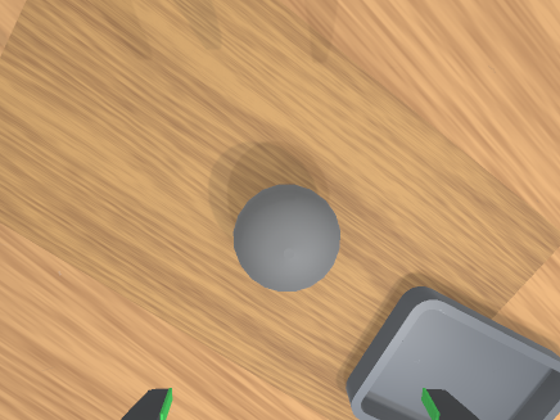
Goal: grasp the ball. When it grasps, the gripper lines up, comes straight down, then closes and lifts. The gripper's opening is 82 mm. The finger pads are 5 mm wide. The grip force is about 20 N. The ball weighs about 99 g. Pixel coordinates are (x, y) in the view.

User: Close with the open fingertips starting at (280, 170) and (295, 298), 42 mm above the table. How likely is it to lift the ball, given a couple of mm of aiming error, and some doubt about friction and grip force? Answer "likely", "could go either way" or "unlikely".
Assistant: likely
